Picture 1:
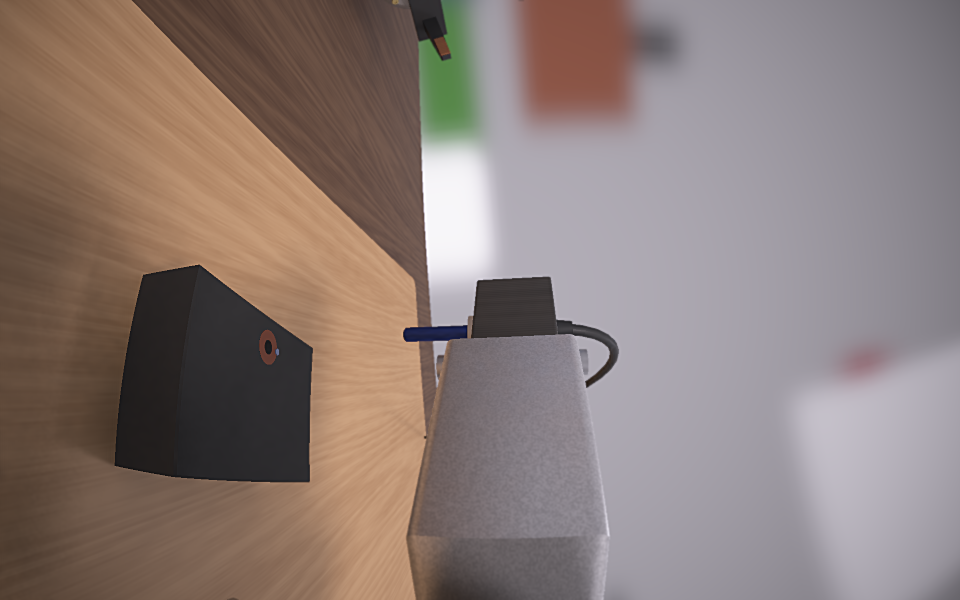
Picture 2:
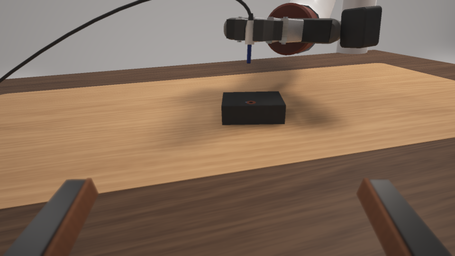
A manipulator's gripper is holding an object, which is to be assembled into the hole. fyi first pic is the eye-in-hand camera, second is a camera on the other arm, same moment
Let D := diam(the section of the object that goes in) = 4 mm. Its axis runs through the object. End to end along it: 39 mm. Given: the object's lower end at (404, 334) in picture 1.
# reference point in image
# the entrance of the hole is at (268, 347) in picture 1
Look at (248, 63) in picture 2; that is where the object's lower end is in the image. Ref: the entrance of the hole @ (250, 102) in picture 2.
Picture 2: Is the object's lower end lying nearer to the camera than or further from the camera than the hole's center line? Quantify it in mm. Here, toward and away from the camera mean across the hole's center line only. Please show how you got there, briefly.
Picture 2: tip at (248, 63), hole at (250, 102)
Picture 1: tip at (404, 334), hole at (268, 347)
Let g be the gap along the axis, d the offset away from picture 2's camera, and s the offset to the right in picture 2
s ≈ -2.6 mm
In picture 2 it looks 38.1 mm out along the axis: 0.94 g + 0.33 d = 38.1
In picture 1 it looks -0.9 mm across the axis (down is positive): 0.93 d - 0.37 s = -0.9
Solving: g = 41.2 mm, d = -2.0 mm
Final answer: 2.0 mm nearer

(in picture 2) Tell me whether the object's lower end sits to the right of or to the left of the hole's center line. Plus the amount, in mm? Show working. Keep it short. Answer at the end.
Tip at (248, 63), hole at (250, 102)
Gap along the axis ≈ 41.1 mm
Pushed straight in, it lands at (248, 103)
Its miss has a component of 2.5 px to the left
Scale that way ≈ 0.95 px/mm
Offset = 2.5 / 0.95 = 2.6 mm
Final answer: 2.6 mm left

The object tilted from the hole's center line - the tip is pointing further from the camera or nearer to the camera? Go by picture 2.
nearer

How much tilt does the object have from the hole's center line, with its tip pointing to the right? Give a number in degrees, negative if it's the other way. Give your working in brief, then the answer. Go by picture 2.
Tip at (248, 63)
30 mm back along its center line: (250, 30)
If it were straight, that would be at (248, 30)
The difference has a component of 1.4 px to the right
At about 1.07 px/mm, that's 1.4 / 1.07 = 1.3 mm
Its back end leans asin(1.3 / 30) = 2° that way, so its tip points to the left
Final answer: -2
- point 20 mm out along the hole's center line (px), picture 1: (328, 343)
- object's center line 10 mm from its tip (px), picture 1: (440, 333)
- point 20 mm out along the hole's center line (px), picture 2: (251, 83)
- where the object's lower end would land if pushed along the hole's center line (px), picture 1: (273, 343)
